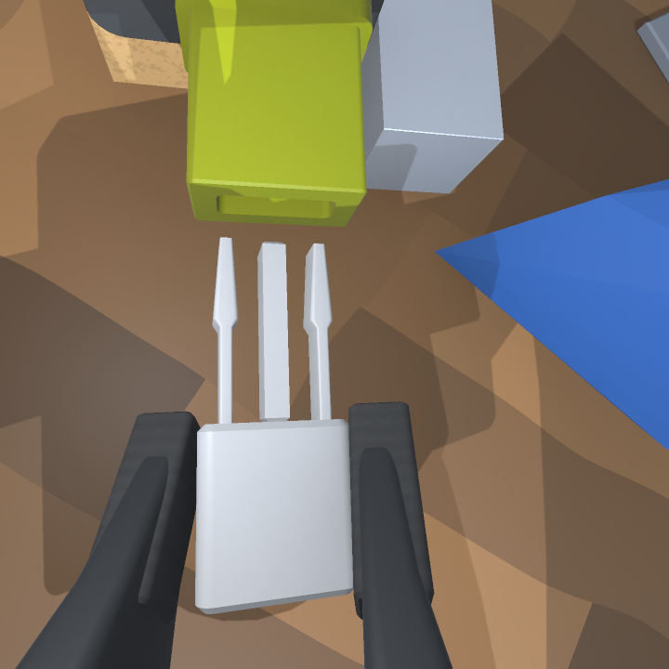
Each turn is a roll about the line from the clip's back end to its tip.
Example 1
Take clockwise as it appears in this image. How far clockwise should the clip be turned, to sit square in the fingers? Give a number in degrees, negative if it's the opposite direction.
-19
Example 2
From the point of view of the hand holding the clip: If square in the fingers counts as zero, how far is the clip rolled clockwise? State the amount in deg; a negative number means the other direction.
+19
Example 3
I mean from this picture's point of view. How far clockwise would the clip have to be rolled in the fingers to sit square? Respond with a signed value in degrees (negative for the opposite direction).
-19
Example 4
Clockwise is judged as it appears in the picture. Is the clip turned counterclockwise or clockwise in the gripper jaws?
clockwise
